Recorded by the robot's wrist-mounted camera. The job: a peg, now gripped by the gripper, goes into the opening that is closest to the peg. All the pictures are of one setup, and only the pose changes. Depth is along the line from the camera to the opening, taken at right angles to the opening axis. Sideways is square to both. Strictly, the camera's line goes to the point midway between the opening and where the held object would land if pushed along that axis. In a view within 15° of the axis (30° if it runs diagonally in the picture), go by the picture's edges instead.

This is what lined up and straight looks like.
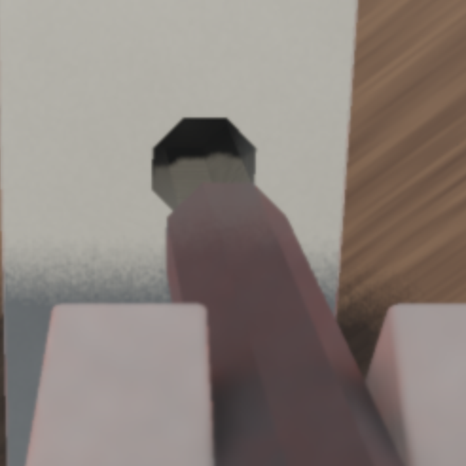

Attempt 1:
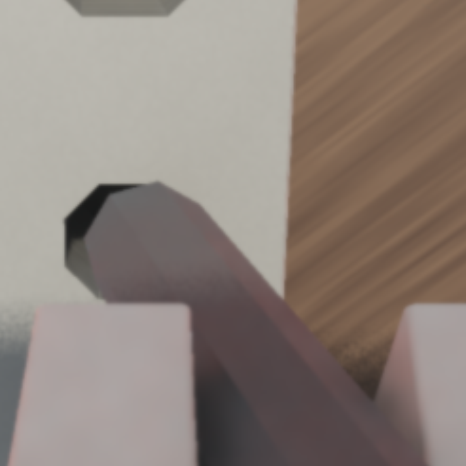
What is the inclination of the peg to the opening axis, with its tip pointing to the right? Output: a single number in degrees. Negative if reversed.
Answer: -9

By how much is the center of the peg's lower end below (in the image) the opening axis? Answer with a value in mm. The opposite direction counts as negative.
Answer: -1.5

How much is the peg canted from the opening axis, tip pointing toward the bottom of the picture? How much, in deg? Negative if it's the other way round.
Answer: -3

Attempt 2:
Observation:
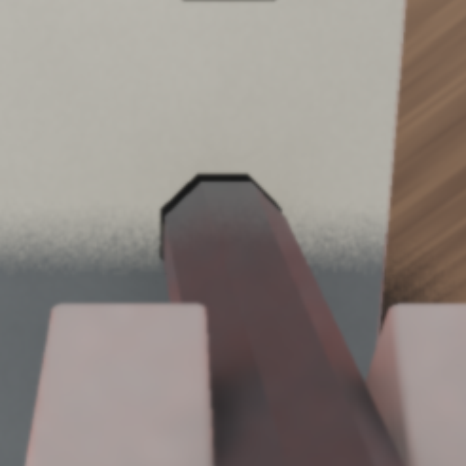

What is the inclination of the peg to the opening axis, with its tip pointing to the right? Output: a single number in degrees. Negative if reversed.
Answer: 0

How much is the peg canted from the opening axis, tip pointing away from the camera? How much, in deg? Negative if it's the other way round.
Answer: 0

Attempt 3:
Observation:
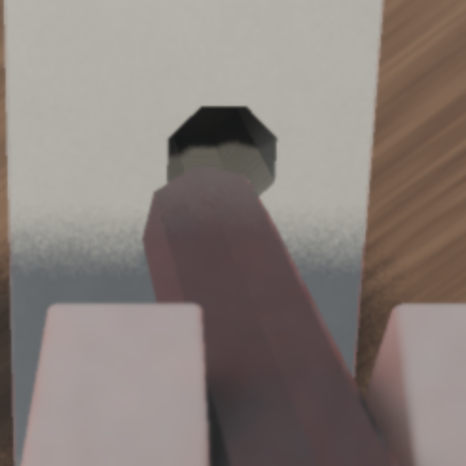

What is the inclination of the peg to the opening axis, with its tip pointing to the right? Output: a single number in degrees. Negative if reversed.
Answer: -1

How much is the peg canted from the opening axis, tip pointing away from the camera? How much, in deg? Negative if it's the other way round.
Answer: -1

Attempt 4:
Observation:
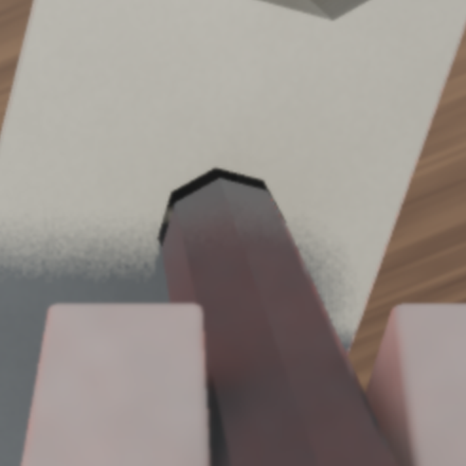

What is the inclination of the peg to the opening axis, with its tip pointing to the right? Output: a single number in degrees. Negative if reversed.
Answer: 0

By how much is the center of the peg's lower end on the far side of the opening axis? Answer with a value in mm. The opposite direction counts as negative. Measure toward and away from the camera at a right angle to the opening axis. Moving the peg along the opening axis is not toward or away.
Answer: -0.1

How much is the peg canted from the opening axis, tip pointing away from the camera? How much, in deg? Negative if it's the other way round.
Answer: 0

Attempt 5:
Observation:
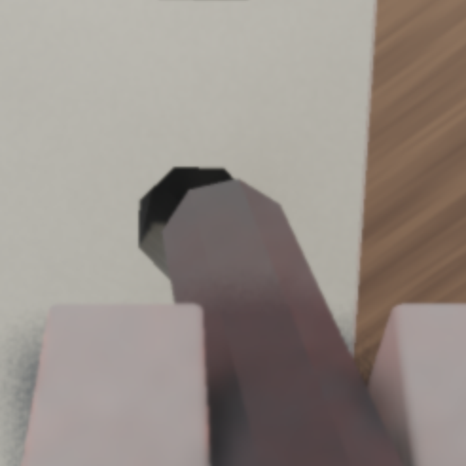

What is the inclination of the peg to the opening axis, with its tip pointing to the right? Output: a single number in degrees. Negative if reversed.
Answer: -5

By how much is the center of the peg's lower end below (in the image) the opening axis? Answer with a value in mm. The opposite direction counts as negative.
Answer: -0.1

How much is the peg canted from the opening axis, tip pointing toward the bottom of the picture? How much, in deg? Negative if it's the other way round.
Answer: -3

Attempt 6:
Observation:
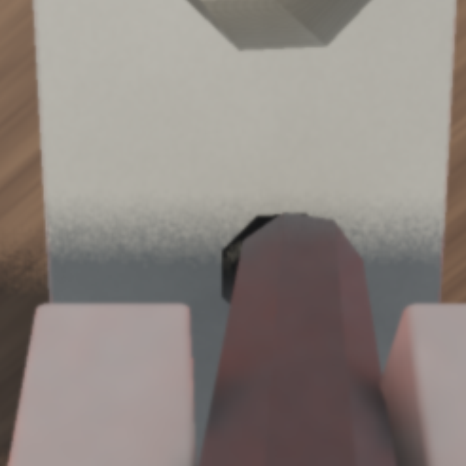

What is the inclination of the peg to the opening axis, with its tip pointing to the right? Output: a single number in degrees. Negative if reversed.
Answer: +7

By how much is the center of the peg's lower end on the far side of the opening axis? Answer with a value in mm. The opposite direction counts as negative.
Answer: -1.0

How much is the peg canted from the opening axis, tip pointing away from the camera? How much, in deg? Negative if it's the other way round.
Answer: +9

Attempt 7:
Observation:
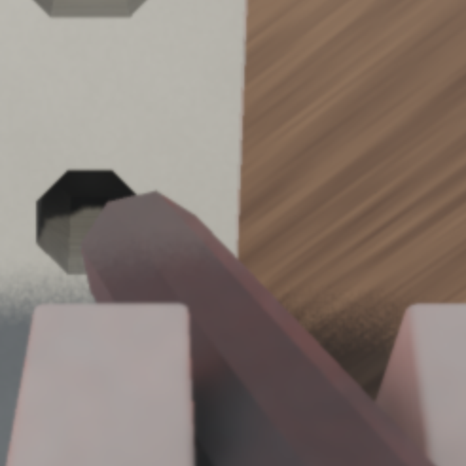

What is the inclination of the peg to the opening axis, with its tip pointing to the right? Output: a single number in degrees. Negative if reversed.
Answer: -9

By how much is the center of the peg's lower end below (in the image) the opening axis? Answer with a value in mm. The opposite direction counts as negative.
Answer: -2.6

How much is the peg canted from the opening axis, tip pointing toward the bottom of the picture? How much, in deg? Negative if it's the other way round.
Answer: 0
